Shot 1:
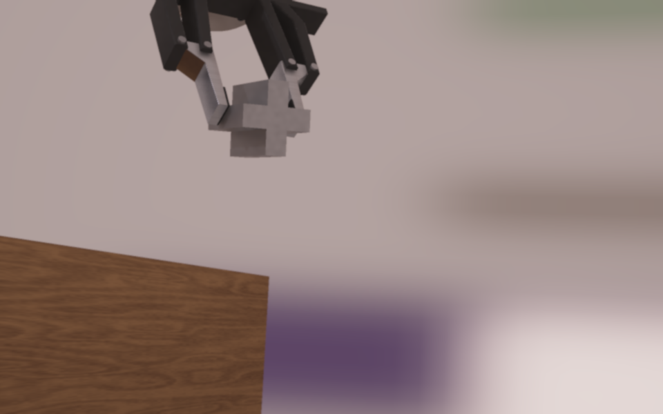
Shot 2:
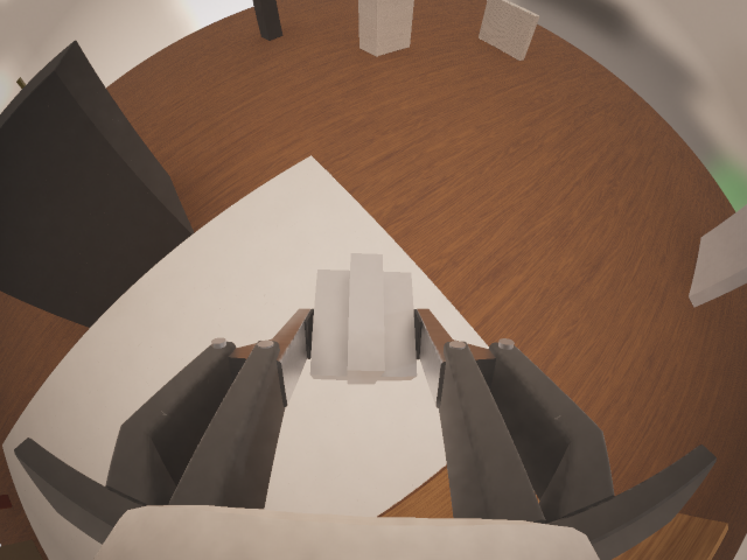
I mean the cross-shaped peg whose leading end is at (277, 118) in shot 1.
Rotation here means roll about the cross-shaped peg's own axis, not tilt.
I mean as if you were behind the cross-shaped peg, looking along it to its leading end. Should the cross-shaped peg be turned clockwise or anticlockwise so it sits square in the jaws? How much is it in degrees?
4 deg anticlockwise
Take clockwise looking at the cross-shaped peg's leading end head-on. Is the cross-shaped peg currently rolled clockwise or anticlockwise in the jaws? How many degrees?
4 deg anticlockwise
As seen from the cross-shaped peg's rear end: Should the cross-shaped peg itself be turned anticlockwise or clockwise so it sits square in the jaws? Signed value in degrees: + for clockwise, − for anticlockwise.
-4
